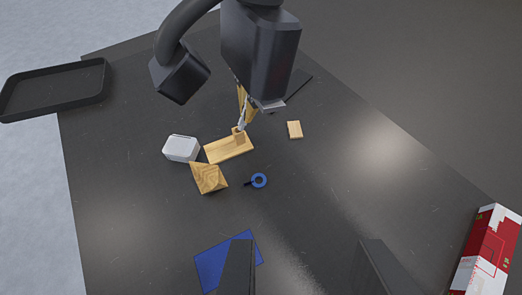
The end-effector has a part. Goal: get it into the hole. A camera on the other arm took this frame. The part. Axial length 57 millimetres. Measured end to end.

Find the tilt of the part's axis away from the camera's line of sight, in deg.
49 degrees

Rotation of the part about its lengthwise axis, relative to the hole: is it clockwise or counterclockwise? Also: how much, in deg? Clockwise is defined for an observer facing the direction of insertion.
Can't tell exactly from this view: probably between 8 degrees clockwise and 37 degrees counterclockwise. A closer look or another angle would help.

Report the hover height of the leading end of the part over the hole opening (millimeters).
1.8 mm

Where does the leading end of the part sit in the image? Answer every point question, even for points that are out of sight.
(240, 128)

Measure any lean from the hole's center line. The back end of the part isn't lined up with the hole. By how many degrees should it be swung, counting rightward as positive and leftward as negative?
-23°

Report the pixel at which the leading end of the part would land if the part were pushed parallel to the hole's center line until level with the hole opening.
(240, 129)

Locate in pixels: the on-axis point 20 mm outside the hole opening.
(235, 120)

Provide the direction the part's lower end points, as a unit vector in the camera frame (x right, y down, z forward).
[-0.34, 0.65, 0.68]

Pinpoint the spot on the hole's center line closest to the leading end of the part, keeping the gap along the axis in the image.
(237, 129)

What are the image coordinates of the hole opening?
(237, 130)

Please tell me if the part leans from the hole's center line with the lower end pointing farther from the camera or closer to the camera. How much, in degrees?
closer, 7 degrees
